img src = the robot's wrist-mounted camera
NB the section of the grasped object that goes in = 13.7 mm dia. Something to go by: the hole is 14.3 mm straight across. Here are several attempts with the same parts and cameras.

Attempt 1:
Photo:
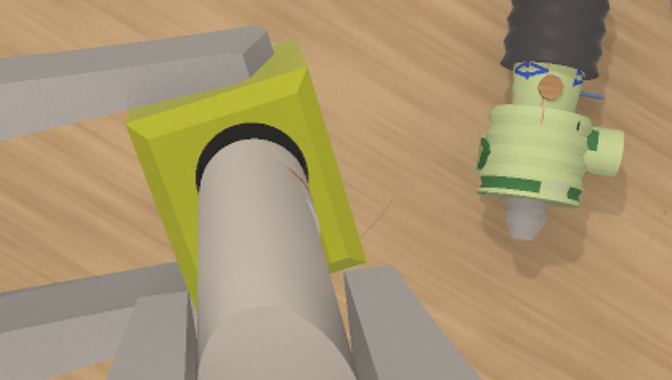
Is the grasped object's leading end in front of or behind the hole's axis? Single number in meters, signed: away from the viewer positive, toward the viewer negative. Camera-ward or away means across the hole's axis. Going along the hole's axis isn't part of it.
0.0000
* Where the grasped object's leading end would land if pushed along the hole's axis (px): (252, 178)
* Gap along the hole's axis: 0.0057 m

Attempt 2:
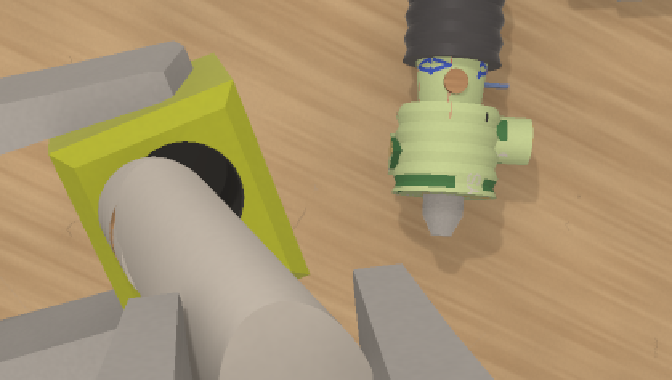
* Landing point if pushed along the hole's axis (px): (151, 206)
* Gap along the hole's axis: 0.0013 m

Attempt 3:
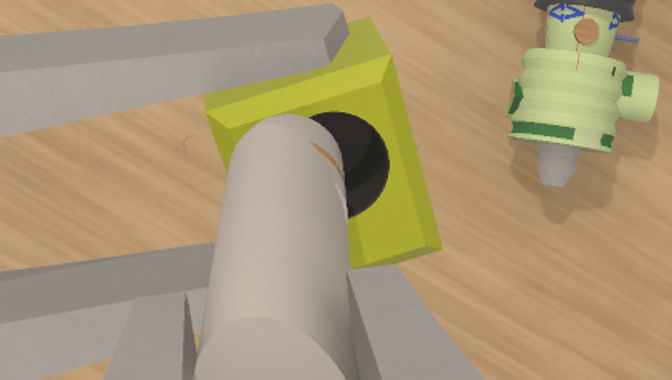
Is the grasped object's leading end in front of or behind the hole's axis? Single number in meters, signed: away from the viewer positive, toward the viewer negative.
-0.0027
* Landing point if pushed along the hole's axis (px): (287, 158)
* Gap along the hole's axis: 0.0026 m

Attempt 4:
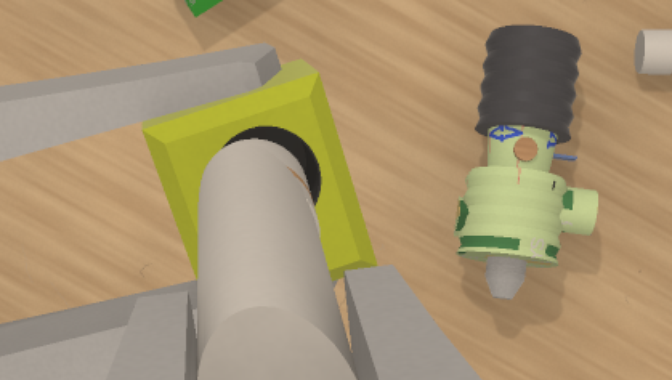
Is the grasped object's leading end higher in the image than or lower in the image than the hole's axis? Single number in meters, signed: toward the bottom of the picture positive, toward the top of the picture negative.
-0.0005
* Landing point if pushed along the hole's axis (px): (249, 178)
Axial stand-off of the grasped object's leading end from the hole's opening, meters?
Hard to tell when looking along the axis: about 0.0000 to 0.0170 m. A side view would help.

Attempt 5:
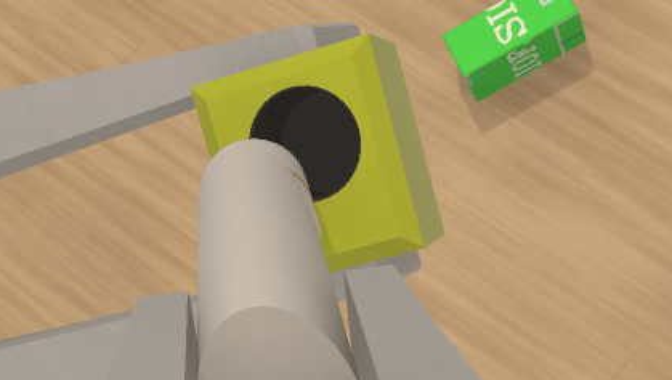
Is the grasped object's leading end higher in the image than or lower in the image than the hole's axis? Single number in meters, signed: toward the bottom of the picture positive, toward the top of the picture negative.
0.0057
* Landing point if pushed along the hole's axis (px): (261, 189)
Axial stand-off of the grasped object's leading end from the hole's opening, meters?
Hard to tell when looking along the axis: about 0.0000 to 0.0110 m. A side view would help.

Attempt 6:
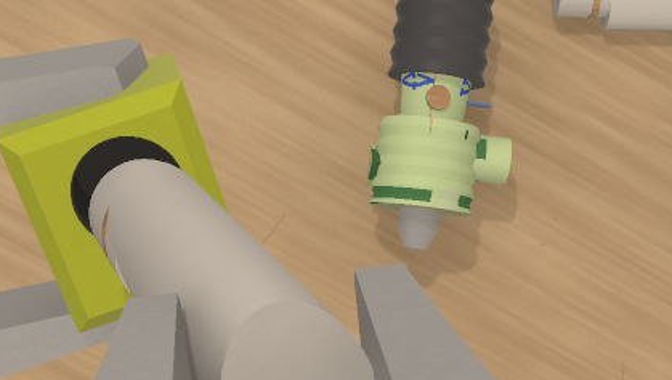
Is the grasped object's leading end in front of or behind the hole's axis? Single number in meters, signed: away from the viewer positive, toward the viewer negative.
0.0008
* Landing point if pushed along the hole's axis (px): (141, 197)
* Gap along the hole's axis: 0.0065 m

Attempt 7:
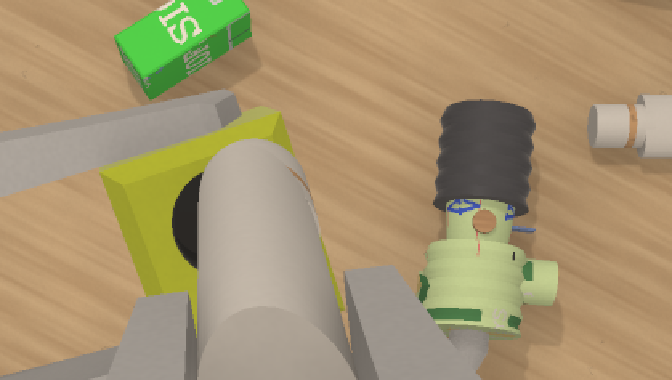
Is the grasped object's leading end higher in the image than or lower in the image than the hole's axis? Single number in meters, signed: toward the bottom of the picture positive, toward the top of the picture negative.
-0.0045
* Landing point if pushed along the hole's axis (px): (250, 187)
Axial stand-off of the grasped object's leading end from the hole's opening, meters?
Hard to tell when looking along the axis: about 0.0000 to 0.0110 m. A side view would help.

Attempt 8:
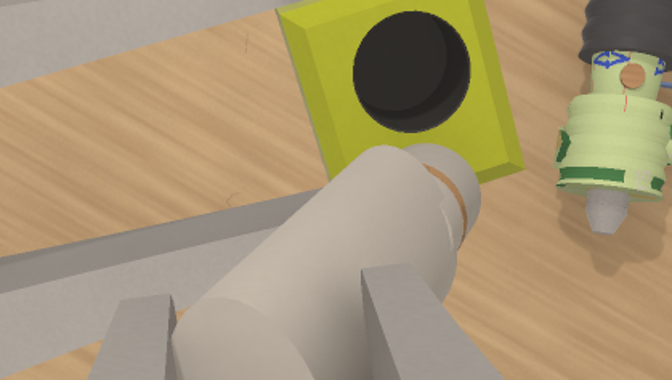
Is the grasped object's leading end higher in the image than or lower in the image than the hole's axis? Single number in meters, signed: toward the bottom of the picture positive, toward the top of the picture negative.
0.0149
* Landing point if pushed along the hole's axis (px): (425, 190)
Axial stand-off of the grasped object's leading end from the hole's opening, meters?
Hard to tell when looking along the axis: about 0.0000 to 0.0100 m. A side view would help.
